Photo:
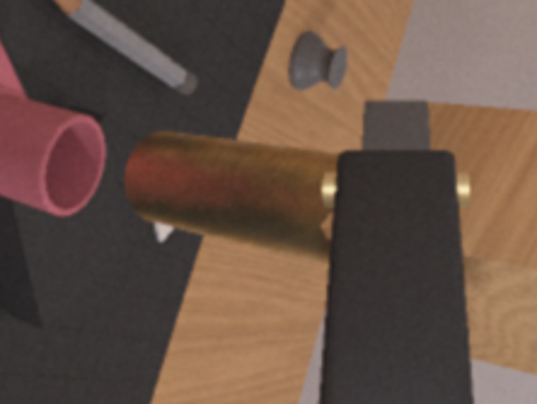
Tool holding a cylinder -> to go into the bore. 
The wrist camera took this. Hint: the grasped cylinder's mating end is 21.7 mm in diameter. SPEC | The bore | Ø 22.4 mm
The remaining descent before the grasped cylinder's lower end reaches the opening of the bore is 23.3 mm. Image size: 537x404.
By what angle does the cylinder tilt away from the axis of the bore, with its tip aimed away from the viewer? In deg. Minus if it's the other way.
+20.7
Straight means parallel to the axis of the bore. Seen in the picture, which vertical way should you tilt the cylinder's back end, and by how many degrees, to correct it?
Down, 3.5°
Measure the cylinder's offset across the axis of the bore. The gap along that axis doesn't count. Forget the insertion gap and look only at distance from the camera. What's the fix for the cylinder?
Move it toward the camera.
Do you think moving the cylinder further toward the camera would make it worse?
No
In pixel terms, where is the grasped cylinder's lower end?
(161, 177)
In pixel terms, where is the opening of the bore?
(74, 166)
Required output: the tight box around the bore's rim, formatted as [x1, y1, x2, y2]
[45, 122, 101, 210]
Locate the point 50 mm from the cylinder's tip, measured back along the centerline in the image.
(317, 205)
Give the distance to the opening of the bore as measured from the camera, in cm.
21.7 cm
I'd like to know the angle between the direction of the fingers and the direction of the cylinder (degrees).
59.1 degrees
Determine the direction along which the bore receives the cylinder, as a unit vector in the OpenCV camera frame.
[-0.93, -0.24, 0.27]
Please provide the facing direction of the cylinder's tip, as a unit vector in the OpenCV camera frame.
[-0.80, -0.11, 0.59]
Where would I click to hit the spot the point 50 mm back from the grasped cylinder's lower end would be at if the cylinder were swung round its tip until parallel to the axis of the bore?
(354, 233)
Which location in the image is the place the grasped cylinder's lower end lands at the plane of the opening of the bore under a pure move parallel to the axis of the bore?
(86, 154)
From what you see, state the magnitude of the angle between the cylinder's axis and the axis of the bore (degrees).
21.0 degrees
